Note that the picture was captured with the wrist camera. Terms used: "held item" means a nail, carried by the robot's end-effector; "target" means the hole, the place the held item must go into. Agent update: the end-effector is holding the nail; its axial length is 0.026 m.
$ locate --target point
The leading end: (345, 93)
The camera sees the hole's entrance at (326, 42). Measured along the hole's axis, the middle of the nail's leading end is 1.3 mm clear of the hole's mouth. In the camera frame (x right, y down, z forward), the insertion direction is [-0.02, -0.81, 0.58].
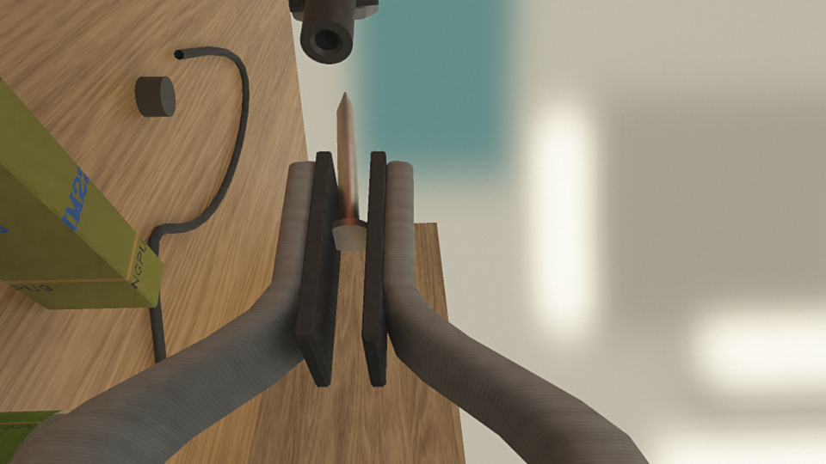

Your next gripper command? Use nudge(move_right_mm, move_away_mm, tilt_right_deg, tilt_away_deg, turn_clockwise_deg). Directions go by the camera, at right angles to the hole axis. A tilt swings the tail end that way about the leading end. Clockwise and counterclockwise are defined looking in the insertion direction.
nudge(-3.4, -7.5, -4, -1, 0)
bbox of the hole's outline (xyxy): [314, 32, 338, 52]
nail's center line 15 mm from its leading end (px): (347, 169)
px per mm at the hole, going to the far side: 6.0
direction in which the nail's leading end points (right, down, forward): [-0.09, -0.83, 0.56]
